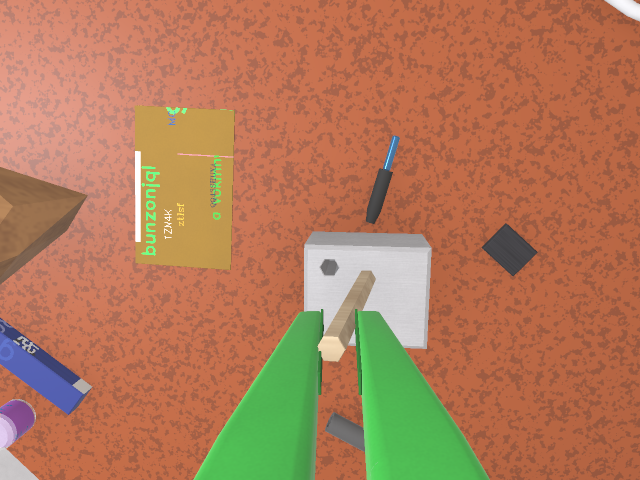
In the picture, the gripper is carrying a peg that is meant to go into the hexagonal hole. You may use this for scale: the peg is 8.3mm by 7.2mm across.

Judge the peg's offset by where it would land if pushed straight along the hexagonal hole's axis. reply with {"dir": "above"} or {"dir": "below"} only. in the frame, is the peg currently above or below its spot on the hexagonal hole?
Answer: {"dir": "below"}

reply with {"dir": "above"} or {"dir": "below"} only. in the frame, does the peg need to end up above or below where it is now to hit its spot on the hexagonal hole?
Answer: {"dir": "above"}

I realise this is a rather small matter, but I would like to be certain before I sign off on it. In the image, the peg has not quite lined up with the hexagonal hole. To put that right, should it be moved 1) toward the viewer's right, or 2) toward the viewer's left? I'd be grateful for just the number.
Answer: 2

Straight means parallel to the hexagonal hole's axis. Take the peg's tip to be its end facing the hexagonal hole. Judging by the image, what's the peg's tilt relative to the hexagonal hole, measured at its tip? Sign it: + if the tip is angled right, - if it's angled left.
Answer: 7°
